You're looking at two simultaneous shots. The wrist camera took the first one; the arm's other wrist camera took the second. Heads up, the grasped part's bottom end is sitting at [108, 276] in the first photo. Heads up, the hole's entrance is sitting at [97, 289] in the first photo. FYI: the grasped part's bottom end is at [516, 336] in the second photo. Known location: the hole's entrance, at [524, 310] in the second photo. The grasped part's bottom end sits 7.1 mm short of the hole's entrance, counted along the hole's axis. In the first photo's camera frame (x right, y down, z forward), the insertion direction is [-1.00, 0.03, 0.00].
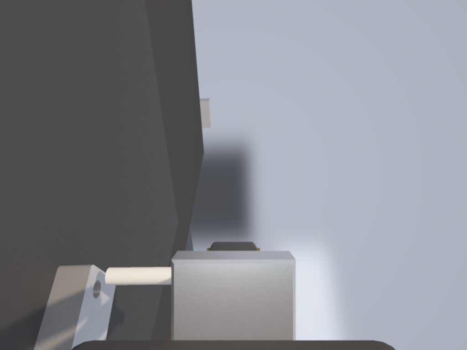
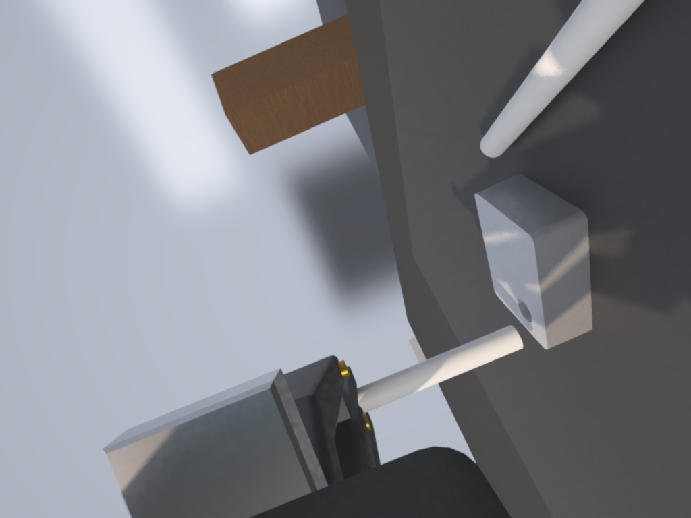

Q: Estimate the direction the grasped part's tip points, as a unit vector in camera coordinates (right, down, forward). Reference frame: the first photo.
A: [-1.00, 0.01, 0.00]
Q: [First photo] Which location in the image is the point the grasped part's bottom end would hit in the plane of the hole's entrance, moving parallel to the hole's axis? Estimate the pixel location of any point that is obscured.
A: [95, 276]
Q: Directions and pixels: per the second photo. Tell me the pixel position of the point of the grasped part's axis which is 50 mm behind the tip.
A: [391, 387]
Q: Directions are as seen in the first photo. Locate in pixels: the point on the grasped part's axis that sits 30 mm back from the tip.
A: [163, 275]
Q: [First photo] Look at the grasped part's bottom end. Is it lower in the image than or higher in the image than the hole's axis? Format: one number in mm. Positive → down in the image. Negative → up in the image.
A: -6.6
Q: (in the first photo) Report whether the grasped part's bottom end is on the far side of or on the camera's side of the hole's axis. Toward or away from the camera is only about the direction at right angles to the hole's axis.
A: camera's side
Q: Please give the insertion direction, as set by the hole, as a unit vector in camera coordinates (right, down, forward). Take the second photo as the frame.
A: [0.92, -0.40, 0.00]
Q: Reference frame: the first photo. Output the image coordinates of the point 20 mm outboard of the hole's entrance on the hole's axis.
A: [133, 288]
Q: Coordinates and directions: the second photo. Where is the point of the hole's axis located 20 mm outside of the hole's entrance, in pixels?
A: [475, 332]
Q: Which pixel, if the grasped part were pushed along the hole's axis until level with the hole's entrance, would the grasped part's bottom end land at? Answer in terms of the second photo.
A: [533, 329]
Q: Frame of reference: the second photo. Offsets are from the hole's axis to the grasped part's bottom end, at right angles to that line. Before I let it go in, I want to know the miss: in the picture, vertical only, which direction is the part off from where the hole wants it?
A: Down
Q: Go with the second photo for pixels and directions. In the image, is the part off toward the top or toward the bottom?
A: Bottom
